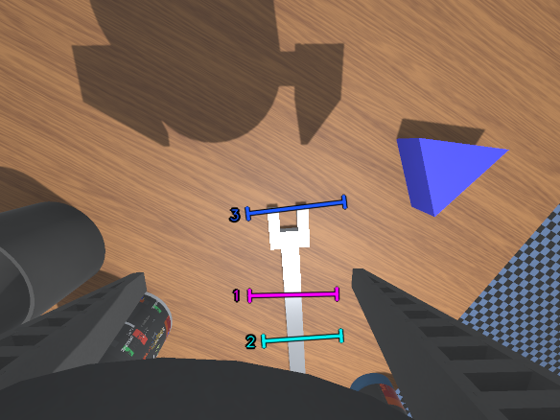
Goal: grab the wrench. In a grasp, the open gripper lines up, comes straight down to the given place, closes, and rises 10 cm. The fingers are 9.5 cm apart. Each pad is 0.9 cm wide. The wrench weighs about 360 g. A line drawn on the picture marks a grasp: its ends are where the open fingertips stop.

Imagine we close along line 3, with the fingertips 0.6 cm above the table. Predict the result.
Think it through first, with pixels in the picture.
Open fingertips: (247, 213) and (344, 201)
Way in: clear.
The fingers overlap it by 0.4 cm from their tips.
Width at the pads: 3.9 cm
Once gripped, the pads press on it head-on.
Weight: about 360 g
Center of mass: (292, 294), 9.6 cm horizontally from the middle of where it's gripped
That's more twist than the pads can resist.
Answer: It swings in the fingers, since they grip too far from its center of mass.
